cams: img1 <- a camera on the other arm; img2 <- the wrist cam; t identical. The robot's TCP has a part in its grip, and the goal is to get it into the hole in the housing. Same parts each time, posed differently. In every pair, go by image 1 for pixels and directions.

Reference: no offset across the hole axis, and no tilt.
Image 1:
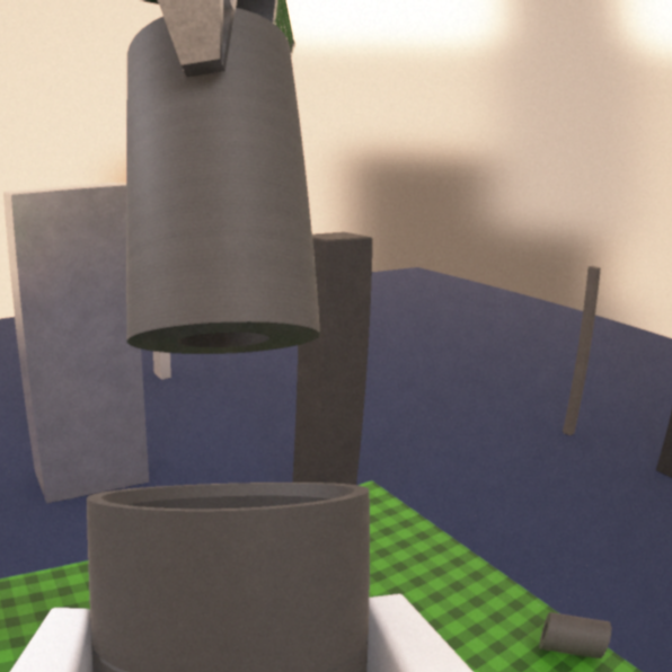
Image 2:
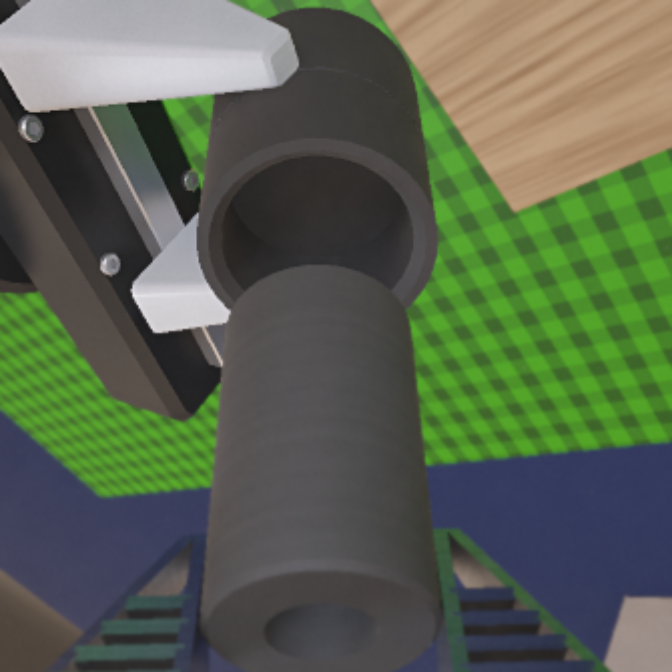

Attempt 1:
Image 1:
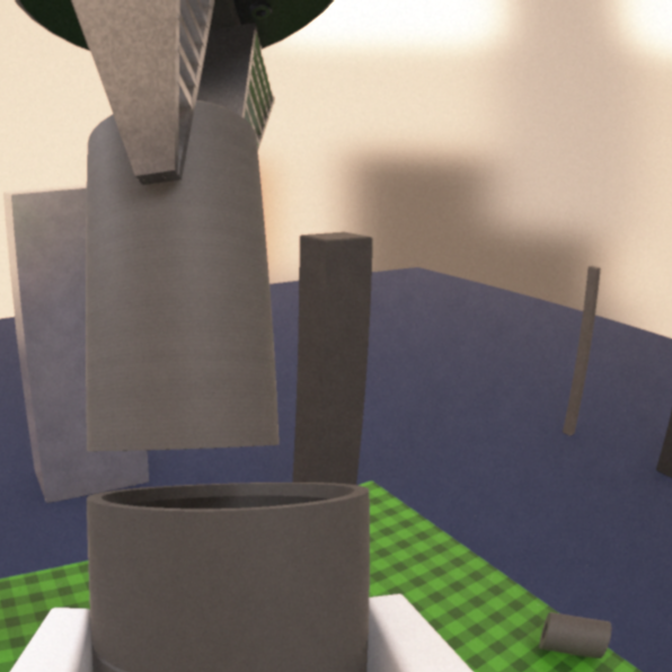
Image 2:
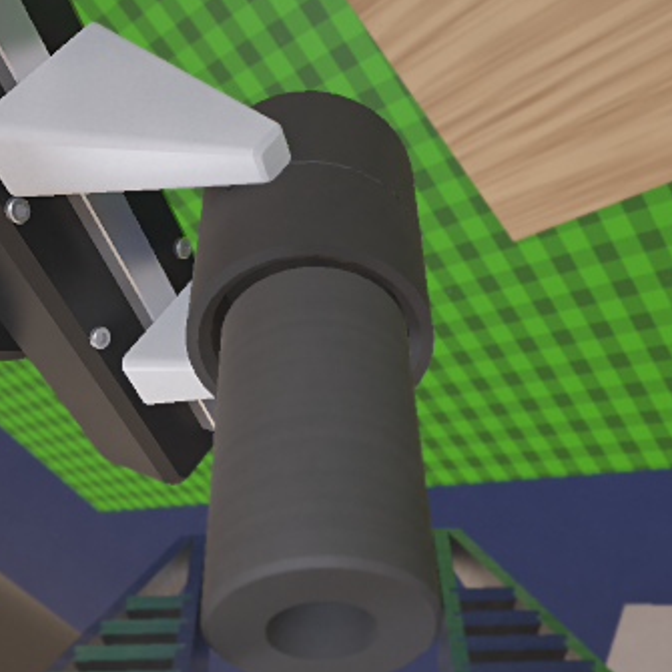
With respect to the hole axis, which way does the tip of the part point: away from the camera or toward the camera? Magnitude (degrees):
Toward, 1°
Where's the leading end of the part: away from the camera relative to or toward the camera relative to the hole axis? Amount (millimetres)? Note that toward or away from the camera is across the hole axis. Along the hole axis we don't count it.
Away, 2.5 mm
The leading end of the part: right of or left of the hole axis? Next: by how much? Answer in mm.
Left, 6.7 mm
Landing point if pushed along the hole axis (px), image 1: (184, 493)

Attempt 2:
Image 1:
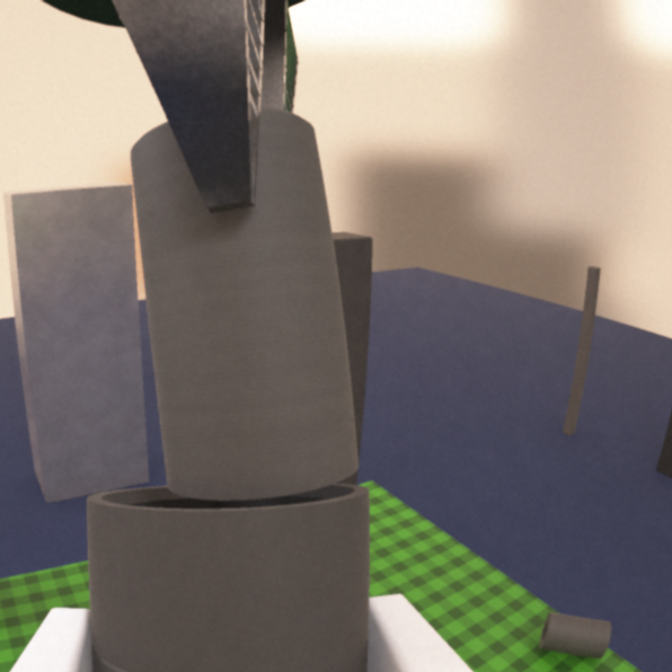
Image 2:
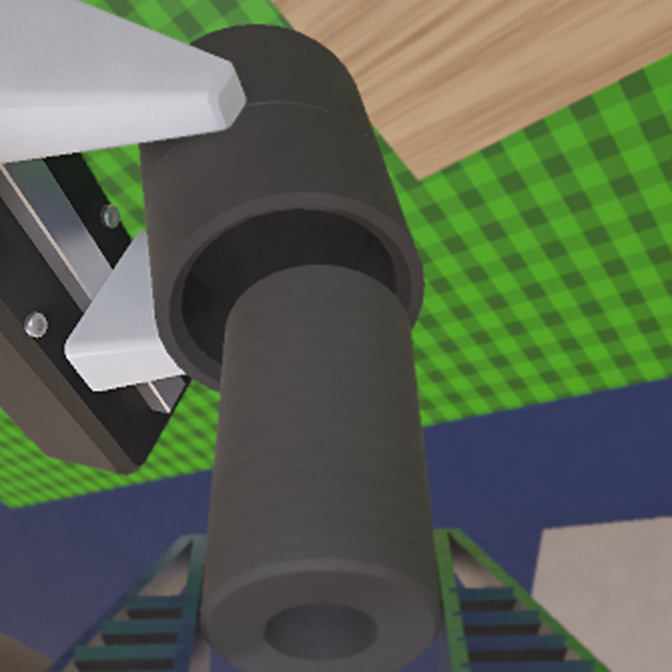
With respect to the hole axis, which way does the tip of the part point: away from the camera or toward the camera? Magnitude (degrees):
Away, 9°
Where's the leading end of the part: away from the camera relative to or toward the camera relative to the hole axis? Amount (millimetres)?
Away, 2.7 mm
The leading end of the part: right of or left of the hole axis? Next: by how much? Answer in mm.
Right, 5.4 mm
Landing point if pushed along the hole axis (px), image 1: (263, 491)
